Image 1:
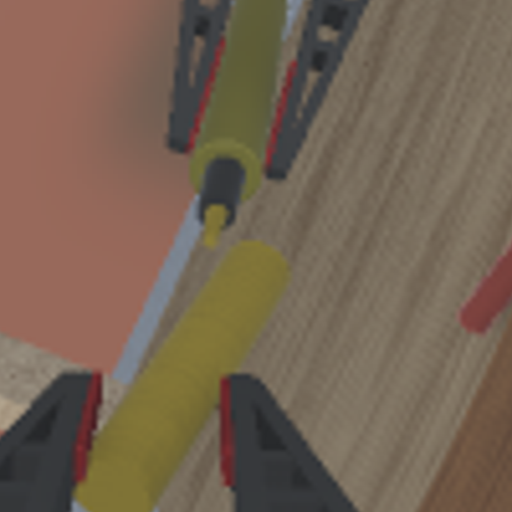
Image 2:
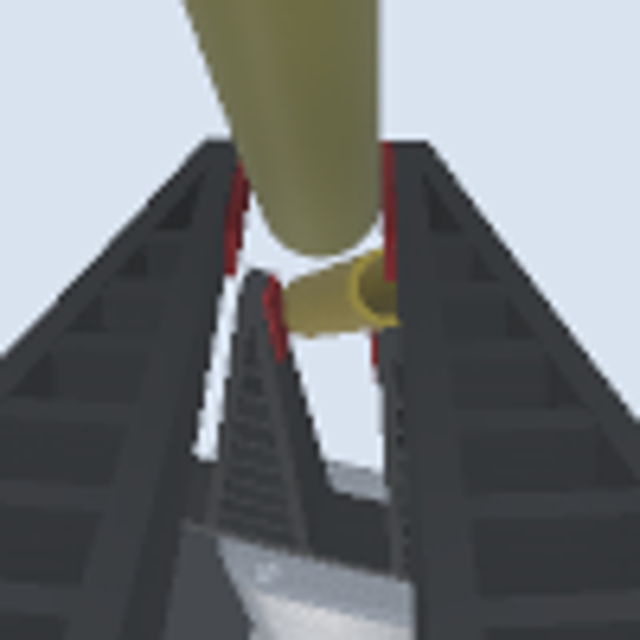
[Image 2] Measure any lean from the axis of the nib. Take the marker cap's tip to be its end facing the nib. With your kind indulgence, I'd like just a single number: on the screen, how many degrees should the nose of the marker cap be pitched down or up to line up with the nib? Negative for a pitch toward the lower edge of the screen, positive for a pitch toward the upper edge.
+5°

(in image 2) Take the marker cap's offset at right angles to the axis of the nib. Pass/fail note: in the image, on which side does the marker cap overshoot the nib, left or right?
Right

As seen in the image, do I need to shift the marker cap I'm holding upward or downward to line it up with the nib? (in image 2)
upward

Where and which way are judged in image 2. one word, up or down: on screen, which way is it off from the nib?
down

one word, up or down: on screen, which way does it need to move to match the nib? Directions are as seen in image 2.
up

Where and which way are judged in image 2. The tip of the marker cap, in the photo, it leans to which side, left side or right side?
right

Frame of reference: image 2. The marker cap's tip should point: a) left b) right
a

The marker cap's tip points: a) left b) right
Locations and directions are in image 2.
b
